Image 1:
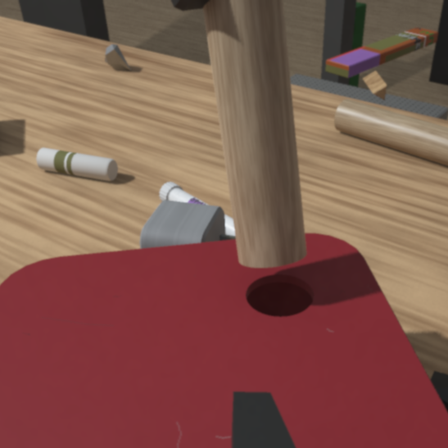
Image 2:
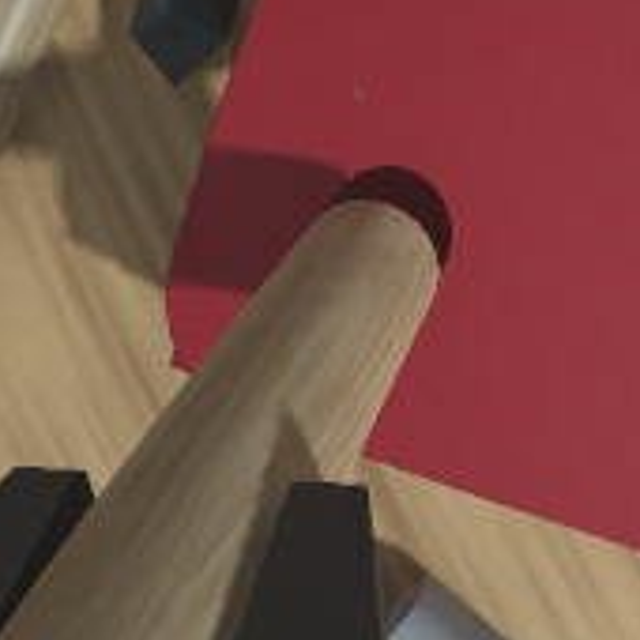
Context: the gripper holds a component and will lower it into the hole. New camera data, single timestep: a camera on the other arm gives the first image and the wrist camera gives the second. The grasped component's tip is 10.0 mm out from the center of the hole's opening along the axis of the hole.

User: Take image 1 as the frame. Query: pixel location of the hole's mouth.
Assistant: (279, 294)

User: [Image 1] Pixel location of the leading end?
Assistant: (272, 256)

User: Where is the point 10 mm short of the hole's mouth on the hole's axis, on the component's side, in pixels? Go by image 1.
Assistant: (280, 264)

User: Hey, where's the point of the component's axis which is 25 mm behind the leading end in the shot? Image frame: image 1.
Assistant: (261, 161)

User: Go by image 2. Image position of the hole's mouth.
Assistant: (383, 234)

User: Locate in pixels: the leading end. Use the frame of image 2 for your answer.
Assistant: (368, 268)

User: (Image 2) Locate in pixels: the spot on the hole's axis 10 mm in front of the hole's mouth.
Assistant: (369, 235)

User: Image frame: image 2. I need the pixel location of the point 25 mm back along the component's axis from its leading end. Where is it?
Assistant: (316, 350)

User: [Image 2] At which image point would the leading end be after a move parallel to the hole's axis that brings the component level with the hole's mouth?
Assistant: (383, 265)

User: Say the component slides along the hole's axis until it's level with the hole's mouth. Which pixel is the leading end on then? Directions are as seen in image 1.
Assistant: (272, 286)

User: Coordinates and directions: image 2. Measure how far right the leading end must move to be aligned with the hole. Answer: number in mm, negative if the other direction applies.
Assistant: 0.1

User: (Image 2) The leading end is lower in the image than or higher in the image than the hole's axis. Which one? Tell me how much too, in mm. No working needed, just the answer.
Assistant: 4.2 mm lower

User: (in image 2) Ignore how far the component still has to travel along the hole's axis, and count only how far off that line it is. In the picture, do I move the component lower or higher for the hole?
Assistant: Move it higher in the picture.

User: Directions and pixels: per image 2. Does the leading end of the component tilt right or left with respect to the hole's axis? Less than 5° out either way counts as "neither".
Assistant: neither

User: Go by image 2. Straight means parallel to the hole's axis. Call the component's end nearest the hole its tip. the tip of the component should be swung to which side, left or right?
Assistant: left

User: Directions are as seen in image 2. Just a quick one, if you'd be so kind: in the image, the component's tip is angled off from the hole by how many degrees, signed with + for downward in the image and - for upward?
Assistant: -19°

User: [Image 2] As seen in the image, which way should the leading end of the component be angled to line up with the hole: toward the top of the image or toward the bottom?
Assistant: bottom

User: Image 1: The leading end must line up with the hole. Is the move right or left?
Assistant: right

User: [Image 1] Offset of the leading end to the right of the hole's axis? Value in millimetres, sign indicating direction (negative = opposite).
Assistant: -2.1

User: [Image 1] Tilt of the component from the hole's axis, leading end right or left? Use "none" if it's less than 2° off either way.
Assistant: right

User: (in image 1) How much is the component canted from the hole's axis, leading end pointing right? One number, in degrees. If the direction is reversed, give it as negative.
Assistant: 7
